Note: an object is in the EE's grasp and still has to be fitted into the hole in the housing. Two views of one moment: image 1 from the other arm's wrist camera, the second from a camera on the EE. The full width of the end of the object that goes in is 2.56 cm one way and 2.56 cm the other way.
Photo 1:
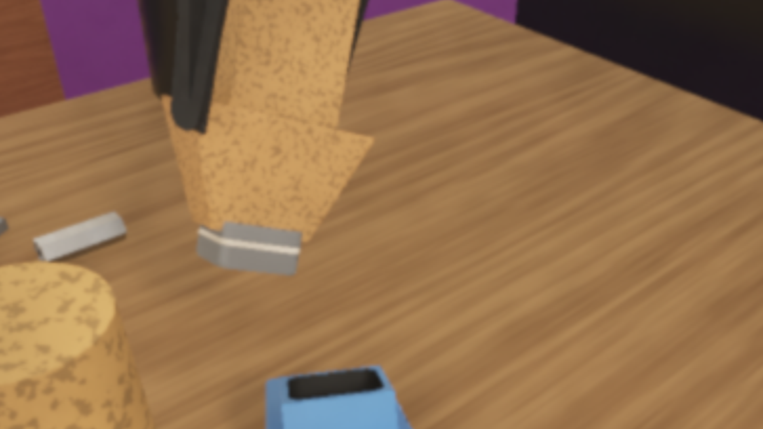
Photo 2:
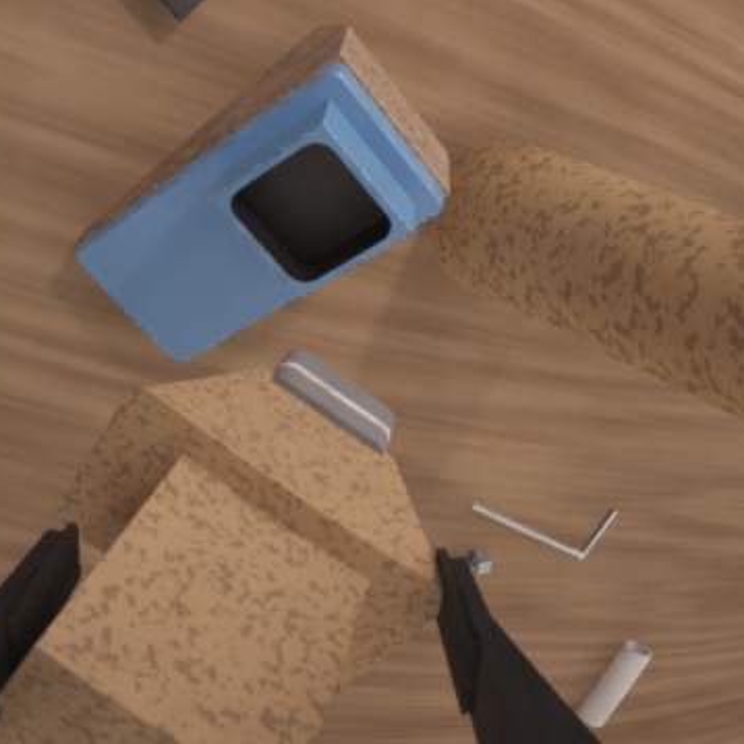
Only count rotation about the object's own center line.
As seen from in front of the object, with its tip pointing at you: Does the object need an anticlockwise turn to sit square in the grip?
No
